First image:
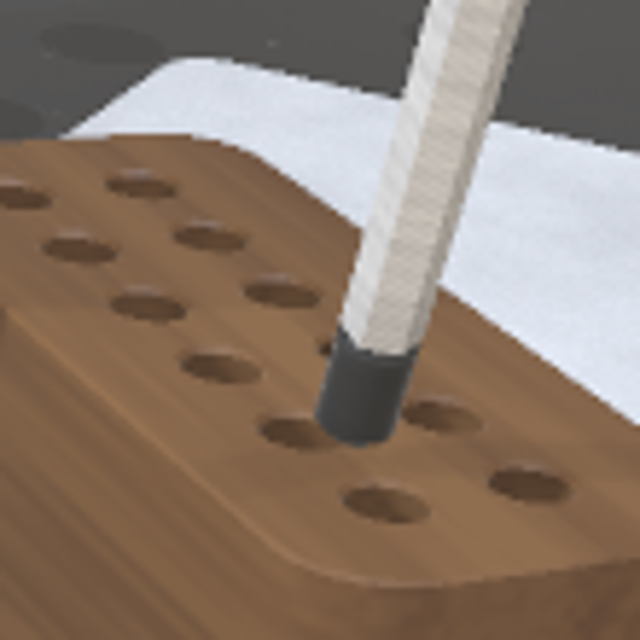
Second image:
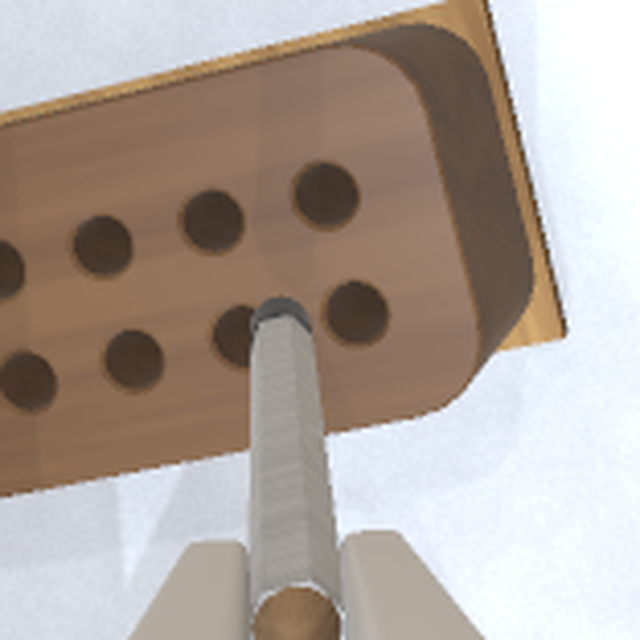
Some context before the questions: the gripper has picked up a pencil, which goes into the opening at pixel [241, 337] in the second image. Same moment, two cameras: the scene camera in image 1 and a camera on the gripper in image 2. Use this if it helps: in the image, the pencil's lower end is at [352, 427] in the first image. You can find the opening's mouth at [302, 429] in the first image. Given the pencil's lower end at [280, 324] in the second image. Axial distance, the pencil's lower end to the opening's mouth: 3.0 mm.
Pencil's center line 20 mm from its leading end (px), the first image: [405, 246]
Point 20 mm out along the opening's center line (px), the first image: [334, 219]
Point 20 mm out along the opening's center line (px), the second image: [190, 374]
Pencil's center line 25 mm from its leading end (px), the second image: [283, 372]
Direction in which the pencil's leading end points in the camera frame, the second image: [-0.06, -0.18, 0.98]
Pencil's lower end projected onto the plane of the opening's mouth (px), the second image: [287, 319]
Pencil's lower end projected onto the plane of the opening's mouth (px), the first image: [347, 457]
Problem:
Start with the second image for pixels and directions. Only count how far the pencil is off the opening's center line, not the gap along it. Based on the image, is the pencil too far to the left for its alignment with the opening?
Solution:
No
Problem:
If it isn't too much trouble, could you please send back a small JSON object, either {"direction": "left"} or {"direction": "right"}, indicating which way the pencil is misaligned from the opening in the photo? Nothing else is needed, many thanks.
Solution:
{"direction": "right"}
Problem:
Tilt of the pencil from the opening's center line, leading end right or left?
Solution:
Left
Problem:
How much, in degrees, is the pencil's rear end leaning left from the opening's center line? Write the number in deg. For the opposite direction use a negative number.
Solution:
-17
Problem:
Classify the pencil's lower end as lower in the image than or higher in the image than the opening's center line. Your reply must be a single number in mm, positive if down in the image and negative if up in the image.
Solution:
-2.6
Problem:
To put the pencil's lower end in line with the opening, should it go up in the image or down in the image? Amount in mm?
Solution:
Down, 2.6 mm
